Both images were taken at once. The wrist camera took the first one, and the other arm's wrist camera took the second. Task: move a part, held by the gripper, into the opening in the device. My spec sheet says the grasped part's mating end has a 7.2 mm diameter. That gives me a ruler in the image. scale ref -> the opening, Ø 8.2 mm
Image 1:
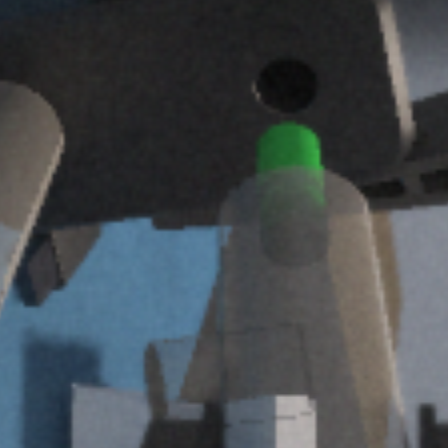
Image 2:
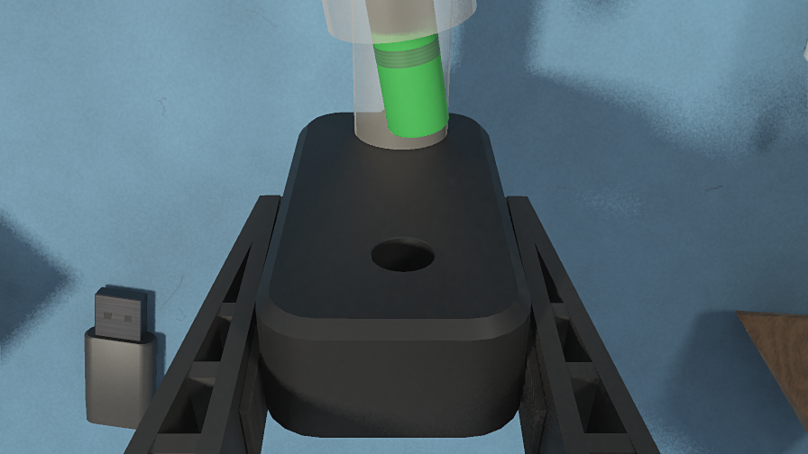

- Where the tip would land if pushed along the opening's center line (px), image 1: [290, 74]
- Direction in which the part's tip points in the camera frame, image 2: [0.15, 0.83, 0.53]
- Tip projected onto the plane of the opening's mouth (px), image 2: [416, 257]
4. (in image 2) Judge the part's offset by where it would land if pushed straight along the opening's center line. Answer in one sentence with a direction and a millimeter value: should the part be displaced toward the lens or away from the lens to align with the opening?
It should be displaced 0.8 mm away from the lens.
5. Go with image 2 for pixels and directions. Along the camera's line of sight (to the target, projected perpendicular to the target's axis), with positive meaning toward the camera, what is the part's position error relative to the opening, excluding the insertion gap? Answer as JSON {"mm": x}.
{"mm": 0.8}
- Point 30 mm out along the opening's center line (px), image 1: [281, 217]
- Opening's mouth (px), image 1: [286, 86]
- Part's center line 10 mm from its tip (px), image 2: [405, 41]
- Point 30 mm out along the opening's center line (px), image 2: [405, 22]
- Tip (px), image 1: [287, 146]
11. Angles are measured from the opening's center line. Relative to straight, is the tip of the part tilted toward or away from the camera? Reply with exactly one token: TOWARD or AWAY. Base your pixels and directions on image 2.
AWAY
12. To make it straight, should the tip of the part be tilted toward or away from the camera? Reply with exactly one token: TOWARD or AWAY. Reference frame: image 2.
TOWARD
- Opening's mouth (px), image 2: [403, 253]
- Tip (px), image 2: [418, 124]
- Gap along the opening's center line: 18.3 mm
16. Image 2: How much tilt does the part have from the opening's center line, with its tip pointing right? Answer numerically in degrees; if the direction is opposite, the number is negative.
+9
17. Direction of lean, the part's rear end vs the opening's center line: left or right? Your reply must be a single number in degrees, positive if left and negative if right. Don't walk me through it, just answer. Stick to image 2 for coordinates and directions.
+9
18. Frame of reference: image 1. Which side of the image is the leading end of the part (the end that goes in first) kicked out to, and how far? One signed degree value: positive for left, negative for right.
4°
